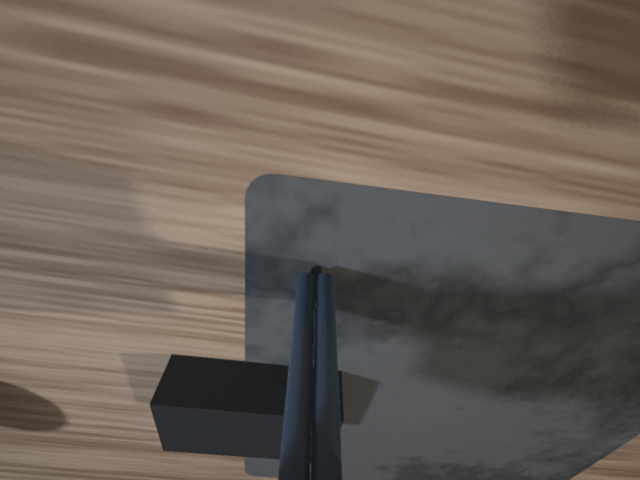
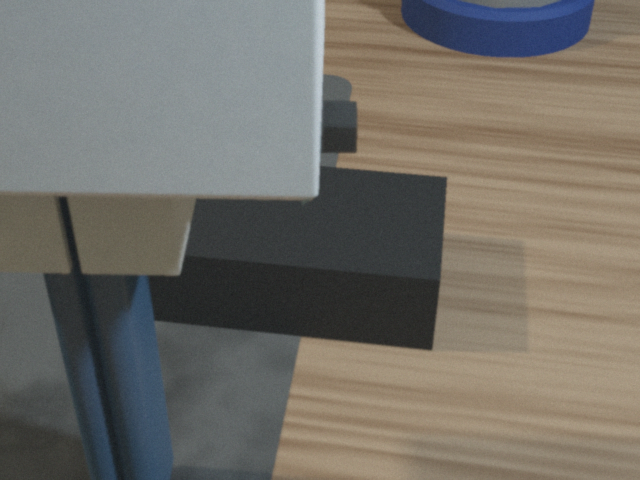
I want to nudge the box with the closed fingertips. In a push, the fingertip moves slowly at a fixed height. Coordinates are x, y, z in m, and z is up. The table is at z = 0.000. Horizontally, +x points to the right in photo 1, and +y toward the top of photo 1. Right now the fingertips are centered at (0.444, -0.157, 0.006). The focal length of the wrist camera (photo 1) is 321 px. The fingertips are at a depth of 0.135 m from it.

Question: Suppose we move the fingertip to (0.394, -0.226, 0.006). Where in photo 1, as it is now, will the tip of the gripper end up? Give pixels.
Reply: (223, 382)

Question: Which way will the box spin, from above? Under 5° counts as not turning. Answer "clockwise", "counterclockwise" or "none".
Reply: counterclockwise
